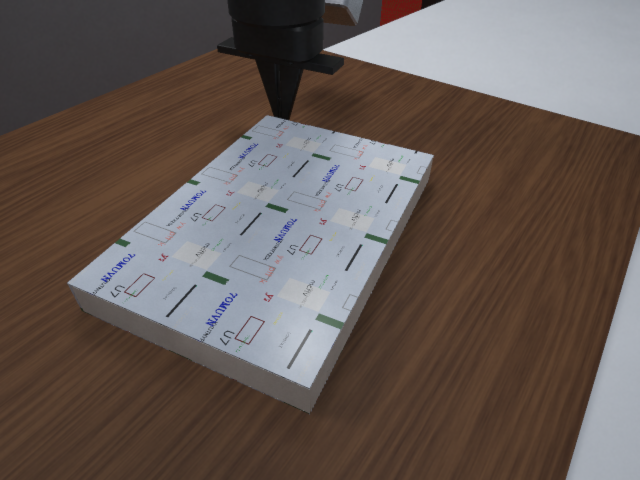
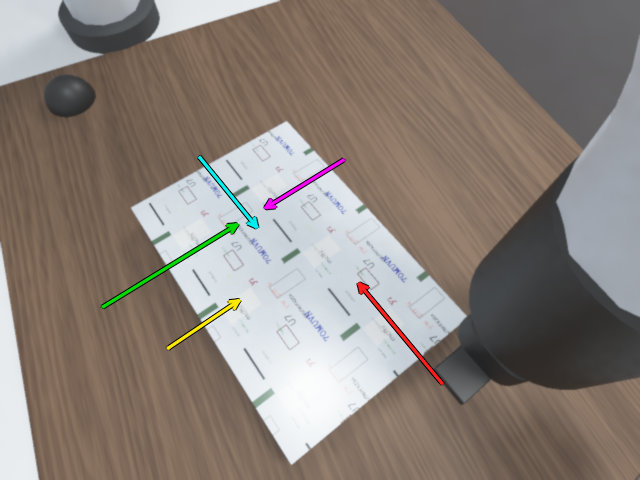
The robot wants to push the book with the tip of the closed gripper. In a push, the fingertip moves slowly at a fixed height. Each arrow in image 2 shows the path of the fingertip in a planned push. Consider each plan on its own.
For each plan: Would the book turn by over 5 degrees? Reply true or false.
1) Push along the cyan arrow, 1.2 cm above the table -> false
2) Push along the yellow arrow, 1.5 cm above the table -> false
